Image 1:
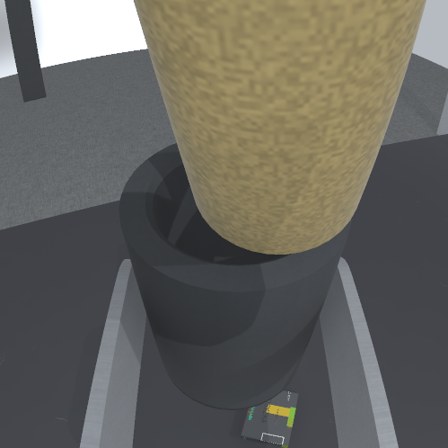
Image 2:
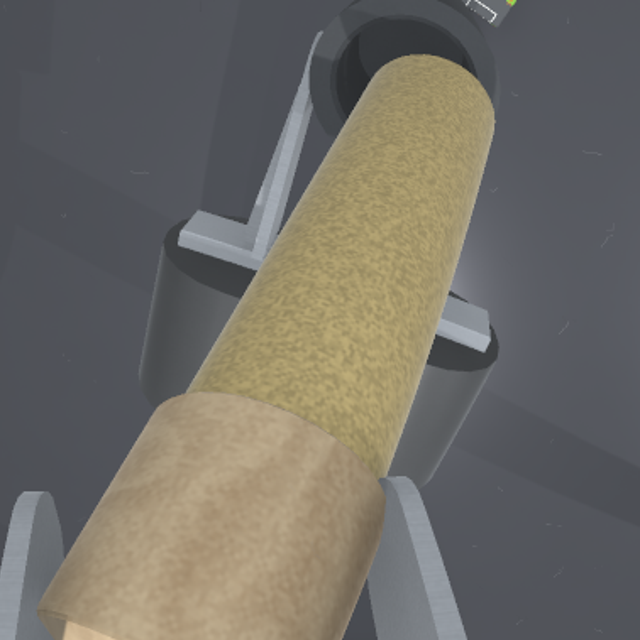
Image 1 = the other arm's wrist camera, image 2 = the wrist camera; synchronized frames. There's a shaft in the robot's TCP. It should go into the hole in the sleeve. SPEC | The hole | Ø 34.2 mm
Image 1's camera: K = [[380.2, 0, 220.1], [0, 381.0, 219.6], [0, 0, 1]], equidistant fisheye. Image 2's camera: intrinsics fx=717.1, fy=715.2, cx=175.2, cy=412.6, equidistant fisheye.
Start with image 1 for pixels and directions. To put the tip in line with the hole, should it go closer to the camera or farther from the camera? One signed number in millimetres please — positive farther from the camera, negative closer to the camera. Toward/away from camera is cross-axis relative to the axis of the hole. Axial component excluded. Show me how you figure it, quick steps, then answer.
Image 1: tip at [277, 175], hole at [235, 194]
Image 2: tip at [429, 114], hole at [404, 87]
Let g be the gap along the axis, d the offset away from image 1's camera, and s the offset to the right in image 1
s ≈ 7.7 mm
In image 1 it looks 3.8 mm out along the axis: 0.76 g + 0.65 d - 0.04 s = 3.8
In image 2 it looks 5.2 mm out along the axis: 0.21 g - 0.95 d + 0.23 s = 5.2
Solving: g = 7.1 mm, d = -2.0 mm
So: 2.0
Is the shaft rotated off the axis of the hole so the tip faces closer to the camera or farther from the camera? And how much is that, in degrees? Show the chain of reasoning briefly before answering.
If it were straight, the shaft would be seen about 53° from end-on
It's seen about 35° from end-on
Its tail end leans 53 - 35 = 18° closer to the camera, so its tip points farther from the camera
So: Farther, 18°
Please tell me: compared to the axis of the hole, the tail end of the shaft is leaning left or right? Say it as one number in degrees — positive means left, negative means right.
4
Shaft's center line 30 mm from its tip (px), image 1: [279, 39]
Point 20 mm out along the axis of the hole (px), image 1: [237, 105]
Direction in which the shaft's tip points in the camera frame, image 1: [0.11, 0.47, 0.88]
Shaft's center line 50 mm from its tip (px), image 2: [375, 238]
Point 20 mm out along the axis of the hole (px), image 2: [400, 105]
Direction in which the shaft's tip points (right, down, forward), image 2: [0.44, -0.76, 0.48]
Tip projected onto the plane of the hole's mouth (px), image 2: [429, 107]
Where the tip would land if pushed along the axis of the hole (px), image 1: [273, 203]
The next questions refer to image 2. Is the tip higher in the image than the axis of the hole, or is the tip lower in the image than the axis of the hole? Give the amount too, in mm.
Lower, 4.1 mm
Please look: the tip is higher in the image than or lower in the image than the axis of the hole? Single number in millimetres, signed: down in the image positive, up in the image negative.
4.1
